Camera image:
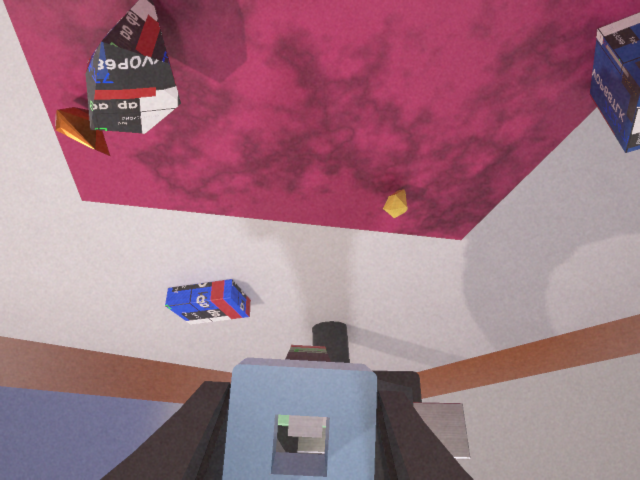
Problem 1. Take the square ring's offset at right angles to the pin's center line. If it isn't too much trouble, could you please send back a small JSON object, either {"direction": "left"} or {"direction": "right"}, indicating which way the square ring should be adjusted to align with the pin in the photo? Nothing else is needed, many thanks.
{"direction": "right"}
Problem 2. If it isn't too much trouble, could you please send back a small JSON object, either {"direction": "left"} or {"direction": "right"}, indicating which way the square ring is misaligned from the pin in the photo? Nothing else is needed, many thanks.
{"direction": "left"}
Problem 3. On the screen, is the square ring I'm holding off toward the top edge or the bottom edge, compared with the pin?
top
